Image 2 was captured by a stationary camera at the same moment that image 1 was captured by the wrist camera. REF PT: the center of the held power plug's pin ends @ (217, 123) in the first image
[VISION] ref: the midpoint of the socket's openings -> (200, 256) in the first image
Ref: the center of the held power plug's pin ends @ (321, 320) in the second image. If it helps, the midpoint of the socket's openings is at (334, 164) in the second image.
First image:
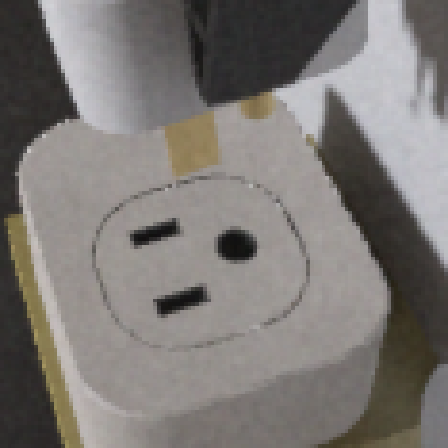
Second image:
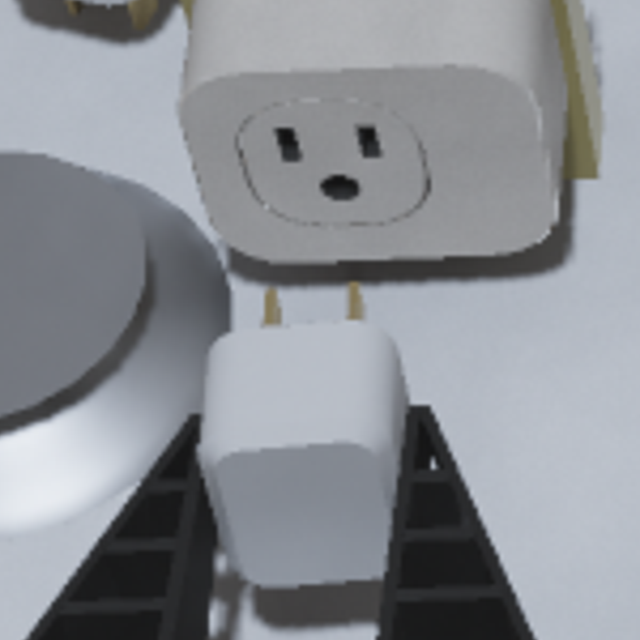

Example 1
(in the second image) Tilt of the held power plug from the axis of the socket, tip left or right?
left
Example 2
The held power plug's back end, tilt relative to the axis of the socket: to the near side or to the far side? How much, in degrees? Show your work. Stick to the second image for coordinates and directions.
Tip at (321, 320)
30 mm back along its center line: (311, 467)
If it were straight, that would be at (301, 479)
The difference has a component of 11.8 px to the near side
At about 3.91 px/mm, that's 11.8 / 3.91 = 3.0 mm
Its back end leans asin(3.0 / 30) = 6° that way, so its tip points to the far side
Answer: 6 degrees to the near side
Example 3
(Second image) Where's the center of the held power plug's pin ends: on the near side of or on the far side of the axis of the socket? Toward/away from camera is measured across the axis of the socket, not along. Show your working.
The second image: tip at (321, 320), socket at (334, 164)
The first image: tip at (217, 123), socket at (200, 256)
Let g be the gap along the axis, d the offset away from the second image's camera, and s the offset to the right in the second image
s ≈ 0.9 mm
In the second image it looks 24.1 mm out along the axis: 0.77 g + 0.64 d = 24.1
In the first image it looks 2.4 mm across the axis (right is positive): 1.0 d - 0.09 s = 2.4
Solving: g = 29.2 mm, d = 2.5 mm
Answer: far side
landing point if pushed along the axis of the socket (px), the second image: (338, 174)
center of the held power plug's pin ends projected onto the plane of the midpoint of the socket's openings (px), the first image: (215, 249)
